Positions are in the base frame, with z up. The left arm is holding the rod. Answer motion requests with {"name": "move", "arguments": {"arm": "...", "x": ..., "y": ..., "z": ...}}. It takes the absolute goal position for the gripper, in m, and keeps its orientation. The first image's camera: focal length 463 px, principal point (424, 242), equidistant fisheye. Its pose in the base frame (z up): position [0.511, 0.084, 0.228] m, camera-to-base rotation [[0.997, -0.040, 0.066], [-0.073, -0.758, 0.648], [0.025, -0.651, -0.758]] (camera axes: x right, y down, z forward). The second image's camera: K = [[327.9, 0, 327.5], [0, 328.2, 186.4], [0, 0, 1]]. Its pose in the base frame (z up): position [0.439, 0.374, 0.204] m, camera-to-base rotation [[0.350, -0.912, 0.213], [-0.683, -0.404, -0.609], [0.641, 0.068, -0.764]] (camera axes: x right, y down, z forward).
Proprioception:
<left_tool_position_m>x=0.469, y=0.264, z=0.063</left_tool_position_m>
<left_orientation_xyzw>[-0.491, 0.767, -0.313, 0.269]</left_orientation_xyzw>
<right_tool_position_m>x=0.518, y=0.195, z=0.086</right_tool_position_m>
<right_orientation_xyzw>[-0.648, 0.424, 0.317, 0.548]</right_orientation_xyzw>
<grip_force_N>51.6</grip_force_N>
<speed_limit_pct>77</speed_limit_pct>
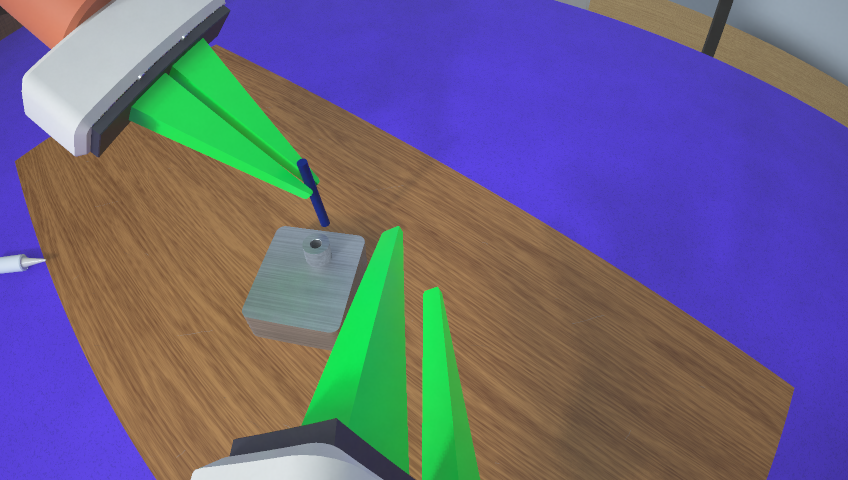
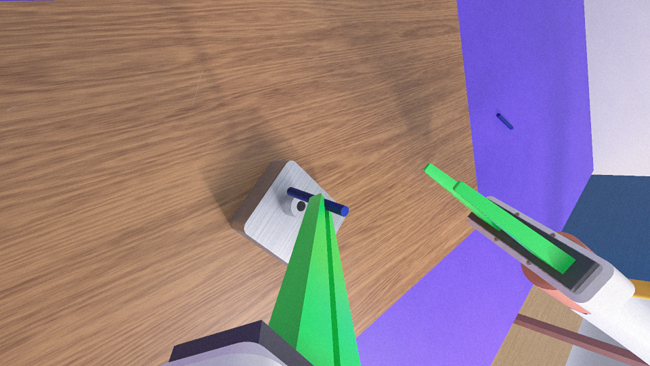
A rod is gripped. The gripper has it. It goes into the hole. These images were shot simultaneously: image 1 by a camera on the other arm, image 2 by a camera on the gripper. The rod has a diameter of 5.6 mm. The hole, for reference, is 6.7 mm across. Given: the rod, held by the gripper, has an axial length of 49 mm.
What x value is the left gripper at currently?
0.469 m
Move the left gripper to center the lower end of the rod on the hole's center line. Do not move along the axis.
{"name": "move", "arguments": {"arm": "left", "x": 0.464, "y": 0.251, "z": 0.063}}
